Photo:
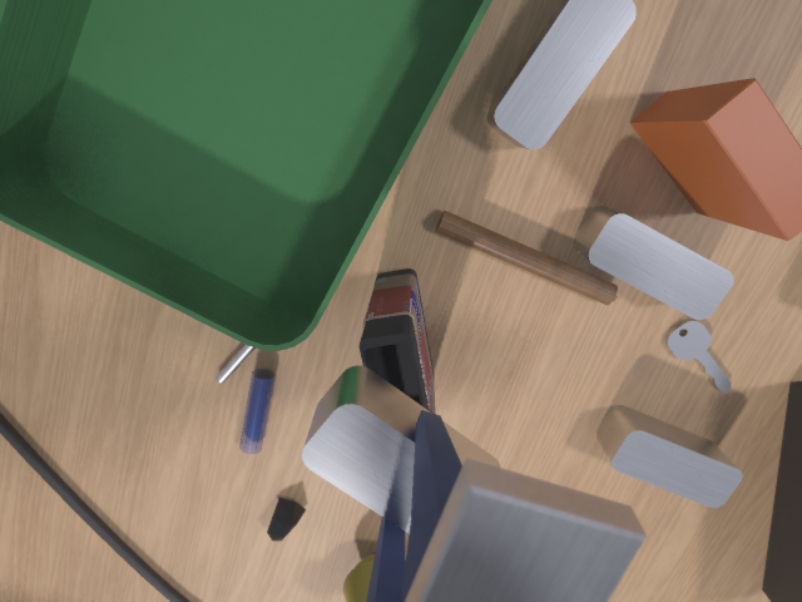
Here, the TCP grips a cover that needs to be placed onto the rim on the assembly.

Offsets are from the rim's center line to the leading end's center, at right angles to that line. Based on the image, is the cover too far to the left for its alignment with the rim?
No

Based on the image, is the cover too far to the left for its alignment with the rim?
No

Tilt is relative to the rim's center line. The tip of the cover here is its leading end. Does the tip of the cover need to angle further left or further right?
Further right

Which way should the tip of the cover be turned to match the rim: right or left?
Right

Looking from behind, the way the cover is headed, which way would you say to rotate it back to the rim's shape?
Clockwise.

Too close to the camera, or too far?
Too far.

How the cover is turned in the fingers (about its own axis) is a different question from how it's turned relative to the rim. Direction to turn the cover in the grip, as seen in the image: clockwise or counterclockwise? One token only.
counterclockwise
